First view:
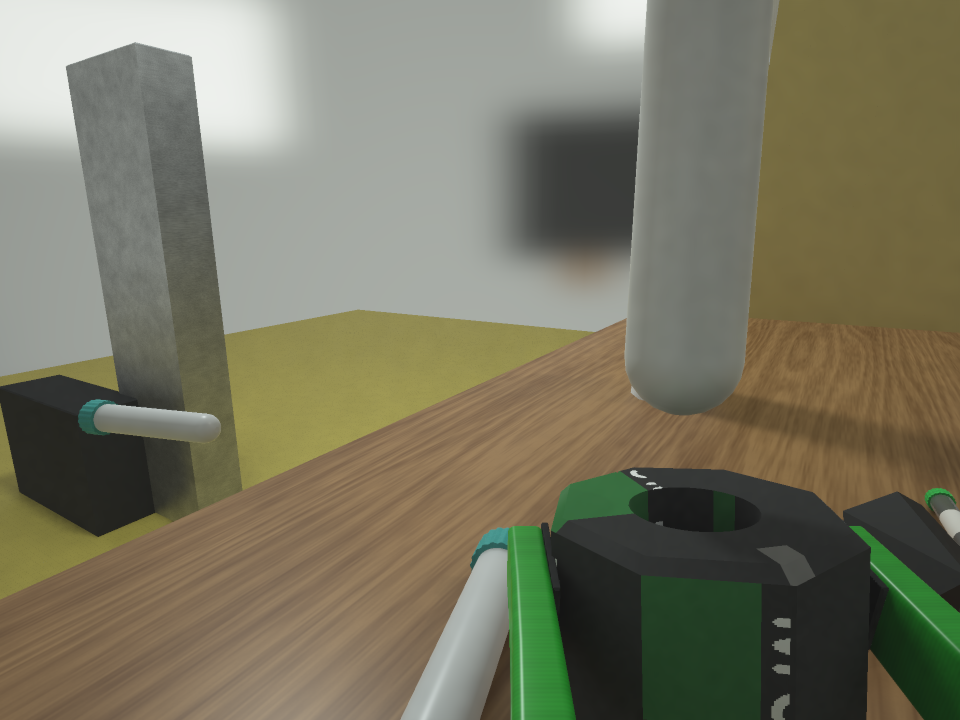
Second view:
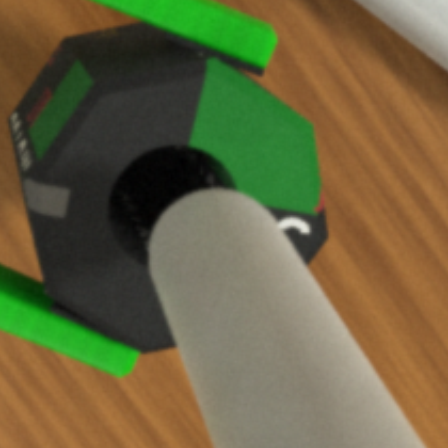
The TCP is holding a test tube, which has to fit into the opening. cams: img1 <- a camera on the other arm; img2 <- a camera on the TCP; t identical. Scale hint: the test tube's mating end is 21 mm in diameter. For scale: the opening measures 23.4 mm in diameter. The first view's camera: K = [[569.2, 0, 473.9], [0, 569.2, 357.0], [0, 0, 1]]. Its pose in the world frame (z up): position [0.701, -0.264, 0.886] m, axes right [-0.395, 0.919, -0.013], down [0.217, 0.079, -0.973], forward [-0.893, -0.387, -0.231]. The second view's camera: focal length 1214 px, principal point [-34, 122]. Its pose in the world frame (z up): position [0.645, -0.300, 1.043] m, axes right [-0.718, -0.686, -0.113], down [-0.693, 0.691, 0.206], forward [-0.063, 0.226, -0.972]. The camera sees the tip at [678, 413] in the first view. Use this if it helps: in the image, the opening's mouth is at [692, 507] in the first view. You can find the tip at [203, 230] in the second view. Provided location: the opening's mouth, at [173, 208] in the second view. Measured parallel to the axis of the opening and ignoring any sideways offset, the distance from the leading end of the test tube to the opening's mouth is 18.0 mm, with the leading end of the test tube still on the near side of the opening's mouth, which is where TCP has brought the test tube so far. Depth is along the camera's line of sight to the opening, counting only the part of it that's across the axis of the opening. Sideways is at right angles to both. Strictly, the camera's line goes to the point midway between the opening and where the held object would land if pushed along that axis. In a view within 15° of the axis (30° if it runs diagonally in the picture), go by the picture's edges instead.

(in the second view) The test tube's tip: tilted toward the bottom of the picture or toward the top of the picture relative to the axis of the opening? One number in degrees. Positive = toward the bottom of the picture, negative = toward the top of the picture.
-4.9
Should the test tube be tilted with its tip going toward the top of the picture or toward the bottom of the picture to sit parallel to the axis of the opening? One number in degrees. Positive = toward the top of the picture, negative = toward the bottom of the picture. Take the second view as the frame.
-4.9
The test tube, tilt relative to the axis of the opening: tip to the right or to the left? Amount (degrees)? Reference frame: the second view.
Right, 0.8°
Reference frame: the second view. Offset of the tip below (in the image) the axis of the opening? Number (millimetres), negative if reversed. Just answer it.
-2
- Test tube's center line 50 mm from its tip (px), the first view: [698, 140]
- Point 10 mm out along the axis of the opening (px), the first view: [692, 455]
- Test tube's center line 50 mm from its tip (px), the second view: [283, 390]
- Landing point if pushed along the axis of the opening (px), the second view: [181, 198]
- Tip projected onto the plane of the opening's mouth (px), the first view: [679, 506]
